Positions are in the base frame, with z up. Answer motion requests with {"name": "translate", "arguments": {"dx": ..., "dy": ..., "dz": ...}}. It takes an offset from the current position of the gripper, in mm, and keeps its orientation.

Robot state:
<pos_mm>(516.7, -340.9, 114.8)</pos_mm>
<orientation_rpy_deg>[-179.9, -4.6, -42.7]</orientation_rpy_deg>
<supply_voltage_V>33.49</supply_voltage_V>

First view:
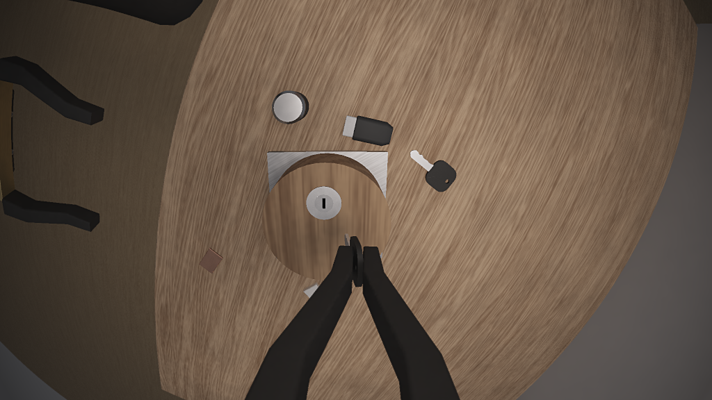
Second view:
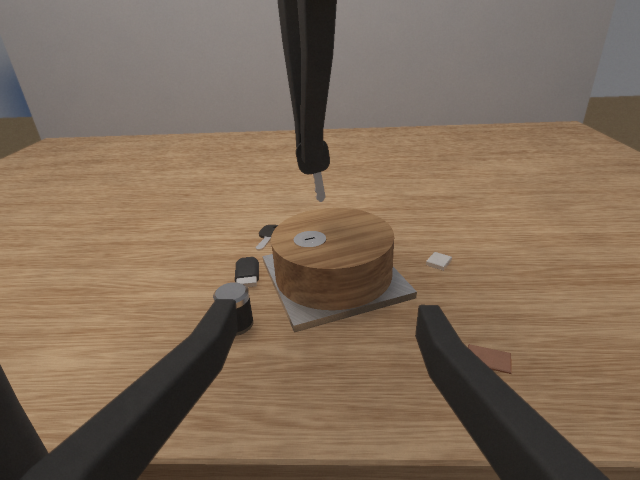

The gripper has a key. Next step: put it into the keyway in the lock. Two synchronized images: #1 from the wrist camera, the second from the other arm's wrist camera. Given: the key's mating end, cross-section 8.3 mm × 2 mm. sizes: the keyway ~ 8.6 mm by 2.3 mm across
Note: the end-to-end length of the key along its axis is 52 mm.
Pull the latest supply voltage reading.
33.49 V
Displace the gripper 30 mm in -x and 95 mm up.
{"name": "translate", "arguments": {"dx": -30.0, "dy": 0.0, "dz": 95.0}}
